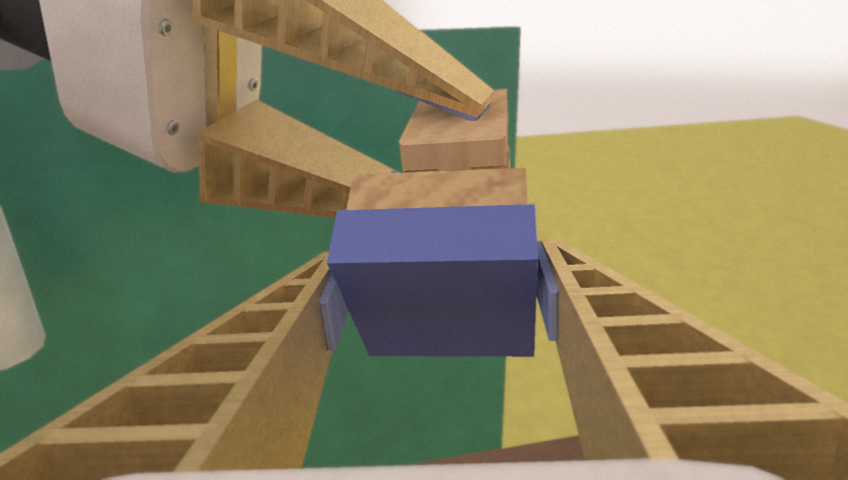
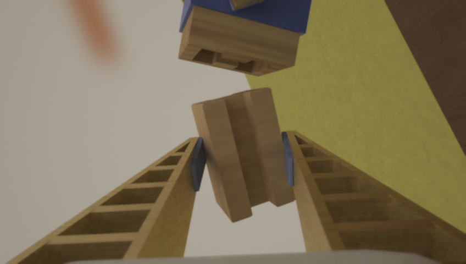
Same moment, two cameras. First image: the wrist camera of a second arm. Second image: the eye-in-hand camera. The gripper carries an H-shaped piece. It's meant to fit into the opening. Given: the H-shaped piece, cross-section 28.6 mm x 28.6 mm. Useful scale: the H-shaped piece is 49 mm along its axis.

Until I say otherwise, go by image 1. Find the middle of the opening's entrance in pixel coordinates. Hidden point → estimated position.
(446,224)
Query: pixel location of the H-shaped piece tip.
(455,188)
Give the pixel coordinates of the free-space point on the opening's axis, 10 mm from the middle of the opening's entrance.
(448,195)
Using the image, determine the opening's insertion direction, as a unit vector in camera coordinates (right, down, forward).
[-0.07, 0.80, -0.60]
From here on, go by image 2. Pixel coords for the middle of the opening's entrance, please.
(230,62)
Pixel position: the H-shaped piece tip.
(227,96)
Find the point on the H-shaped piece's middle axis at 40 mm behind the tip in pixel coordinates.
(248,183)
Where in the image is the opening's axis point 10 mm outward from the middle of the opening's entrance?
(225,85)
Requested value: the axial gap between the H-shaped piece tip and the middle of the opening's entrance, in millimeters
14 mm
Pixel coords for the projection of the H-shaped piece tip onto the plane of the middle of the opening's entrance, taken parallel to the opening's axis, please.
(233,63)
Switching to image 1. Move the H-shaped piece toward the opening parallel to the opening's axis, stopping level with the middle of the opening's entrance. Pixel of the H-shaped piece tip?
(453,228)
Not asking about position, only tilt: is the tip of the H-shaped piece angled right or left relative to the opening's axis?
Left
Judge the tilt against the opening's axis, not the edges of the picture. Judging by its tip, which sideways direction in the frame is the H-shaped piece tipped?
Left
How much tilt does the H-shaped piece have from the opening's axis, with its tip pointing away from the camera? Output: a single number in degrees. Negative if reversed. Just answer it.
-24
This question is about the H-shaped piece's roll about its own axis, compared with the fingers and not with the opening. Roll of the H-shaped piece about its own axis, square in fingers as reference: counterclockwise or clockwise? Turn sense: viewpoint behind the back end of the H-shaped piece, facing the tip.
Clockwise
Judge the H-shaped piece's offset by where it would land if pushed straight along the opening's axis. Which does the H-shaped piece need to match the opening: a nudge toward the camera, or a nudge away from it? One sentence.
It needs a nudge toward the camera.
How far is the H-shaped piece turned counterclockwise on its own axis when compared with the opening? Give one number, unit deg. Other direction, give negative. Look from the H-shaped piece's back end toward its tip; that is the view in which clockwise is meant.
-1
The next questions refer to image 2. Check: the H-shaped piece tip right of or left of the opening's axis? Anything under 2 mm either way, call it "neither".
neither
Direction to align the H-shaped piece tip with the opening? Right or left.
Left
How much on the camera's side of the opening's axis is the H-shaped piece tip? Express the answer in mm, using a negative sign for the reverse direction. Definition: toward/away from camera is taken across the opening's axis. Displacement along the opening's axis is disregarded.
-2
